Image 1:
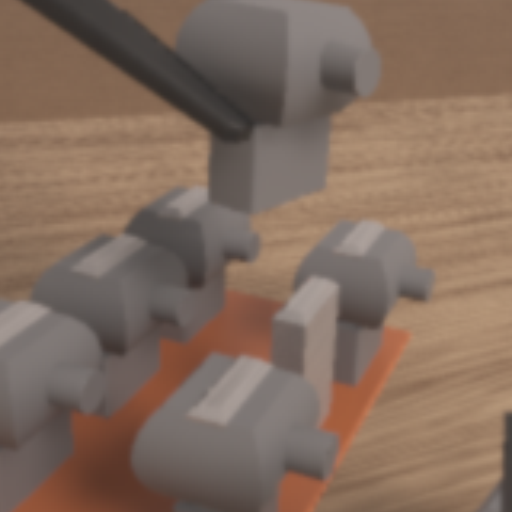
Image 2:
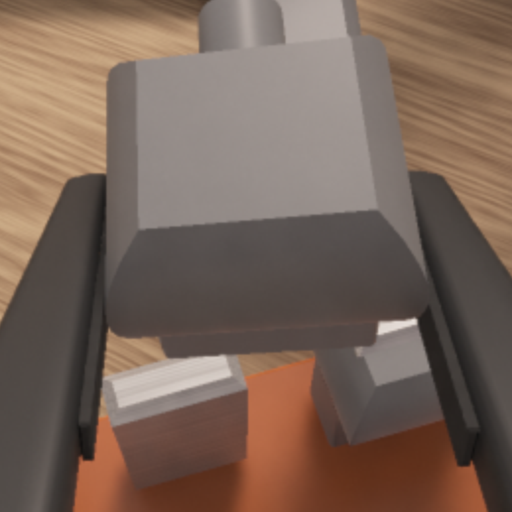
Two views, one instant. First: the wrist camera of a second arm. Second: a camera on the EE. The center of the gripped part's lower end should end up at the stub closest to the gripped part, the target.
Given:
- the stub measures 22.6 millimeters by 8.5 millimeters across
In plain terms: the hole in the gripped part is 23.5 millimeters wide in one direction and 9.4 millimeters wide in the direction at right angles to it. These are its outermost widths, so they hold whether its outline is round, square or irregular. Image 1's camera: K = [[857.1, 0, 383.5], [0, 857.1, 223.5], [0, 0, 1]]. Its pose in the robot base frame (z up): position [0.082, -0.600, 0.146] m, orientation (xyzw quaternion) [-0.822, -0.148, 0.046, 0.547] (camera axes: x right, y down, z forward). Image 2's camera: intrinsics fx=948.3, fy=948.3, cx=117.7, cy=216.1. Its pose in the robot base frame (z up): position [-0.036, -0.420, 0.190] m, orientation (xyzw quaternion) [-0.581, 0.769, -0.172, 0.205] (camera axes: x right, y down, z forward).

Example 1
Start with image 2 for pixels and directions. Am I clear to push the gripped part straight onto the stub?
Not yet. Tilt the gripped part's back end 3 degrees right, pivoting on its bottom. Twist it 14 degrees counterclockwise, as seen from its back end. Move the gripped part 14 mm left and 2 mm away from the camera. Then guide it straight on.
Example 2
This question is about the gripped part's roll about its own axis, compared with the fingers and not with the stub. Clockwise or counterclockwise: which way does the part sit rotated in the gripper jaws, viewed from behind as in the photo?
Counterclockwise
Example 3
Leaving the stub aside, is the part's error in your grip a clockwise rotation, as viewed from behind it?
No
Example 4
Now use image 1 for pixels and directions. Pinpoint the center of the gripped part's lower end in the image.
(269, 194)
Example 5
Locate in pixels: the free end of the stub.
(307, 293)
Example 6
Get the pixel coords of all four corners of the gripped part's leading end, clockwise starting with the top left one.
(205, 201), (283, 175), (327, 188), (252, 216)
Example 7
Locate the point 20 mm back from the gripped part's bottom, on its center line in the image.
(274, 104)
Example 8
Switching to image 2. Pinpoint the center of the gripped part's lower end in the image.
(265, 307)
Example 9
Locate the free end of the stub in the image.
(171, 379)
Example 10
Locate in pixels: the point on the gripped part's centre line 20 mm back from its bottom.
(258, 235)
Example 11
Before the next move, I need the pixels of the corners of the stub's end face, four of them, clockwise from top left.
(112, 381), (223, 350), (231, 376), (119, 408)
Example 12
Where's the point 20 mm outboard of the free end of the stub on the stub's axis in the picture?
(162, 328)
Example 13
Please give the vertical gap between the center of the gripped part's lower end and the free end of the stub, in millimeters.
30
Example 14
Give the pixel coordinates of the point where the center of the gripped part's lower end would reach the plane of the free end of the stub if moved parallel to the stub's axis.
(261, 387)
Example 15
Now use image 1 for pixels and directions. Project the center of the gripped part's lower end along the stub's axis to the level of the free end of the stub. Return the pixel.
(265, 313)
